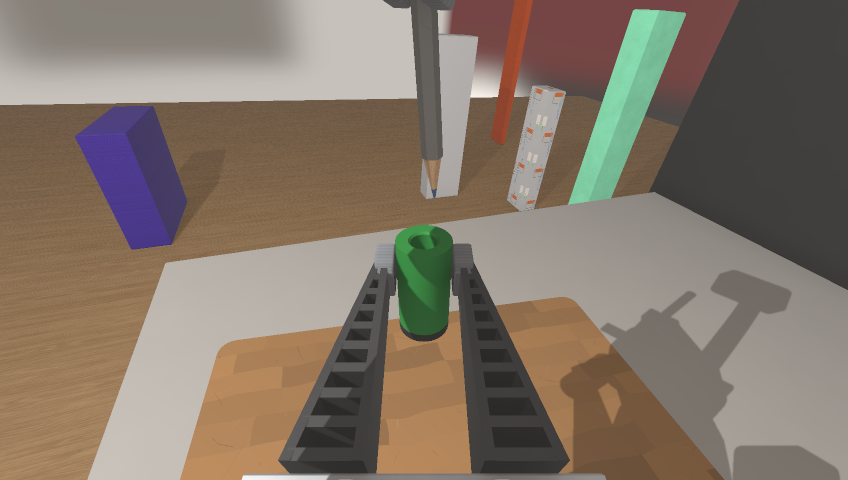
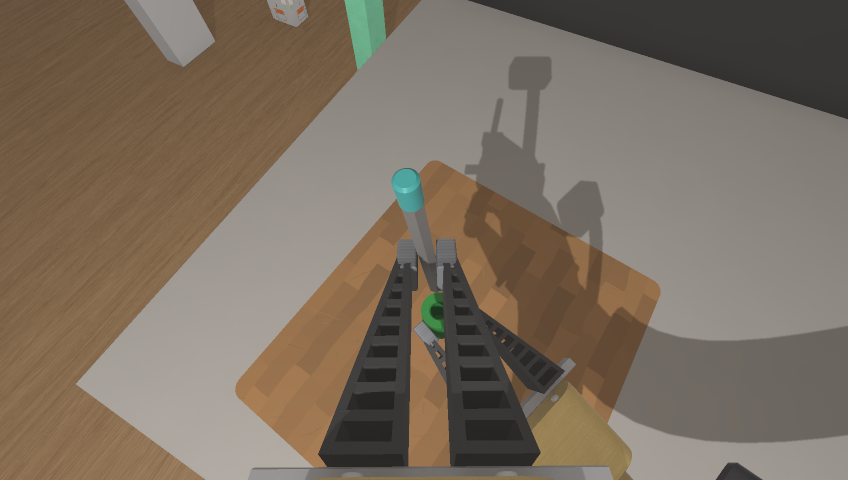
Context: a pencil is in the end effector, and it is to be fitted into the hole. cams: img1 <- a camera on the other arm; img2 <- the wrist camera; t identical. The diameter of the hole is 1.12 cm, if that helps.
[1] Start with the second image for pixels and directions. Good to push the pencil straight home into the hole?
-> Not yet. Swing the pencil's back end 4 degrees to the right, pivoting on its leading end. Shift the pencil 7.1 mm toward the bottom of the picture. Then guide it straight in.

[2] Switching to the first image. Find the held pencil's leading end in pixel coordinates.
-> (434, 197)

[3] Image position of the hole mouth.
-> (423, 240)

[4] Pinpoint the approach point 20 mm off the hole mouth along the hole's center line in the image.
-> (423, 196)

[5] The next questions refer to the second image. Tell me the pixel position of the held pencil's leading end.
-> (437, 292)

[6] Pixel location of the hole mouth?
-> (439, 310)

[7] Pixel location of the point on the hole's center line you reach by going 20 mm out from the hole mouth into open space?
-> (439, 302)

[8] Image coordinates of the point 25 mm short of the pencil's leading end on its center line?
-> (434, 282)

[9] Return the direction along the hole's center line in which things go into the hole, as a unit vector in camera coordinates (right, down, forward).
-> [0.04, 0.40, 0.91]

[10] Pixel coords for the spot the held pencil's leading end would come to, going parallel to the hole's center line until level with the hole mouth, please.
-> (437, 299)

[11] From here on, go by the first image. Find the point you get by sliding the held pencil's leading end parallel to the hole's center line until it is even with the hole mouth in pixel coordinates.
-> (433, 232)

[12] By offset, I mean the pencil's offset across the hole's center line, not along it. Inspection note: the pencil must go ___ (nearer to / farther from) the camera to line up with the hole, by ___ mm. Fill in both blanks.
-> Nearer to, 5.9 mm

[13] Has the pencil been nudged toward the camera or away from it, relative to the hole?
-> Away from it
